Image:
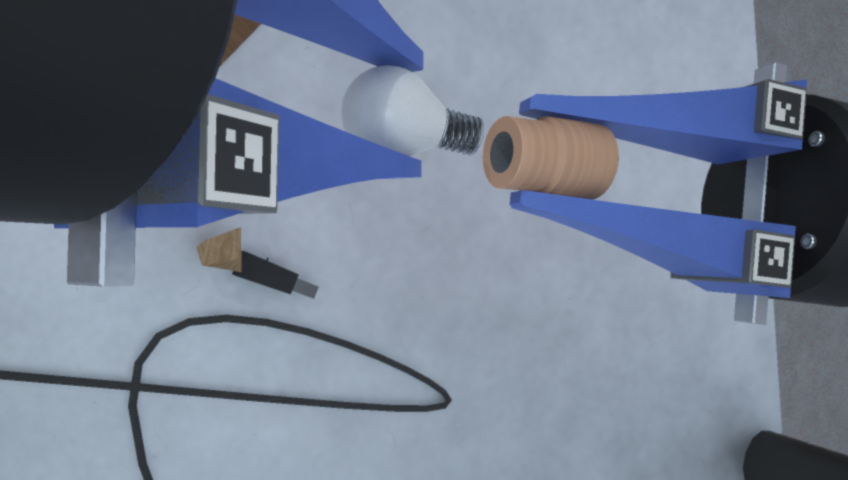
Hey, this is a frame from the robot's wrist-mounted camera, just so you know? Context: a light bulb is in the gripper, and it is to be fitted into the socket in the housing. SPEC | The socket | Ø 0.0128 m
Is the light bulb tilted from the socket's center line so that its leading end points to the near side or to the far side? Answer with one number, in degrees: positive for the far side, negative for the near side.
-10
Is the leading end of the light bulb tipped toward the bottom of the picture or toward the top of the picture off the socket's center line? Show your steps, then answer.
Leading end at (476, 137)
30 mm back along its center line: (379, 111)
If it were straight, that would be at (383, 126)
The difference has a component of 14.5 px toward the top of the picture
At about 3.63 px/mm, that's 14.5 / 3.63 = 4.0 mm
Its rear end leans asin(4.0 / 30) = 8° that way, so its leading end points toward the bottom of the picture
Answer: Down
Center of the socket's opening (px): (501, 152)
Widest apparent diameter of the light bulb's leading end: 39 px
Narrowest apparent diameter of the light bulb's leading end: 13 px
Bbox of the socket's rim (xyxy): [490, 131, 513, 173]
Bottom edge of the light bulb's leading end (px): (471, 156)
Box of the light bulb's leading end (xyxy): [468, 118, 484, 156]
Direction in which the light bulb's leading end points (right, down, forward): [0.93, 0.19, 0.30]
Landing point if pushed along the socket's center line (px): (502, 140)
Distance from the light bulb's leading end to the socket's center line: 3.6 mm
